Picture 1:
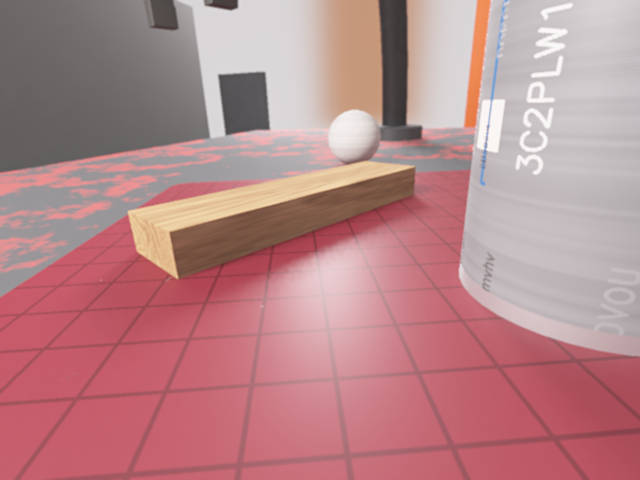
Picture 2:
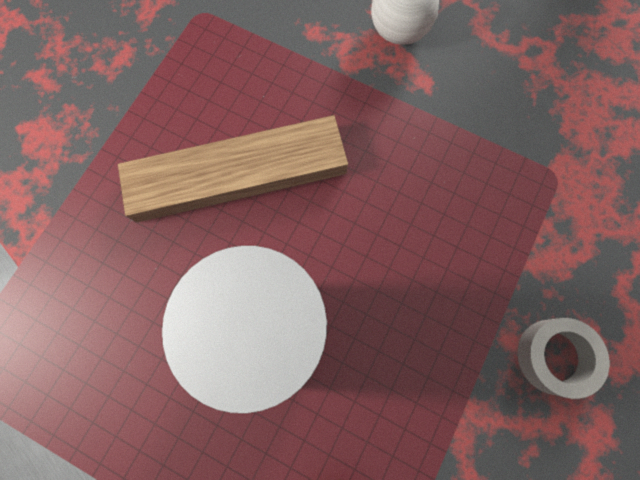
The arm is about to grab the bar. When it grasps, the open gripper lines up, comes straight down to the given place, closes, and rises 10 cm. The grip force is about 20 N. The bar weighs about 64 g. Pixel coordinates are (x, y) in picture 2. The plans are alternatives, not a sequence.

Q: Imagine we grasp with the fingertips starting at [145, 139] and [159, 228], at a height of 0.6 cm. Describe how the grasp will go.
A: It's held firmly, and lifts cleanly.

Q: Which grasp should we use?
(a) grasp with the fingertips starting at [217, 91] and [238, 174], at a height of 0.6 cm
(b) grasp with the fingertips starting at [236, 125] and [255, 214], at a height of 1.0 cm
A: (b)

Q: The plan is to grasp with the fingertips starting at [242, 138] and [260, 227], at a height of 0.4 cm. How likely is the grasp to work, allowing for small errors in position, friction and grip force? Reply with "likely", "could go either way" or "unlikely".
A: likely

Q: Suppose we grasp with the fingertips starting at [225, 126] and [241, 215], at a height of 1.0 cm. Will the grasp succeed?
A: Yes

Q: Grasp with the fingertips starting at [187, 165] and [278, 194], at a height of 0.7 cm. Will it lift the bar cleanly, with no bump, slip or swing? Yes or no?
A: No

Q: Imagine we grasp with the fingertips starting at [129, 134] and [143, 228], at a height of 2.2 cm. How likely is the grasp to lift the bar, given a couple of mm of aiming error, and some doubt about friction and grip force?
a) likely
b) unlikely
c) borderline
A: b

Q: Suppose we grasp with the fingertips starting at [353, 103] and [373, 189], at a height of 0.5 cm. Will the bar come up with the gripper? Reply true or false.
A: false

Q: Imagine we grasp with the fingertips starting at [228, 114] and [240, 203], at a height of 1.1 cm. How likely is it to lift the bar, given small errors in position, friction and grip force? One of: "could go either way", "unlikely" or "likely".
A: likely

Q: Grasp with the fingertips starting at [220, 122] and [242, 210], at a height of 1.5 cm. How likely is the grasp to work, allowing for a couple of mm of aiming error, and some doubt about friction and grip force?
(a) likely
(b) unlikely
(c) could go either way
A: a
